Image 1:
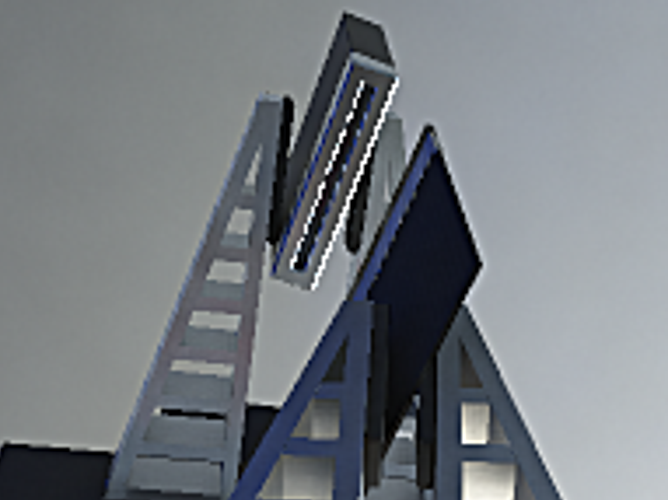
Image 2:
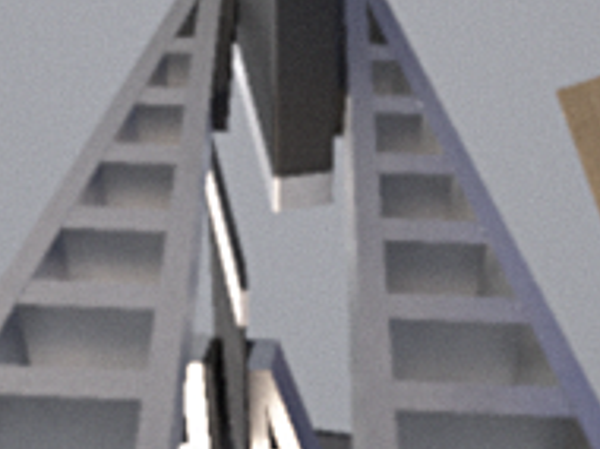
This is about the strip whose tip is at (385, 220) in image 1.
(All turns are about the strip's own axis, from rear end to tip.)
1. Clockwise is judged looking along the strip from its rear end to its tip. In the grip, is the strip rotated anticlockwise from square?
No
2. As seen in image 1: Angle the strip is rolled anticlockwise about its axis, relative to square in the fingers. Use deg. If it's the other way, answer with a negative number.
-22
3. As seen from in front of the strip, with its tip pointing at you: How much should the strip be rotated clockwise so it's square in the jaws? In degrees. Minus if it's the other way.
22
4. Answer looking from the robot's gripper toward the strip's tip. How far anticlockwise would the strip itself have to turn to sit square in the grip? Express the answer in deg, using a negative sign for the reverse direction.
22
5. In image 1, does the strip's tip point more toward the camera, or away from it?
Away
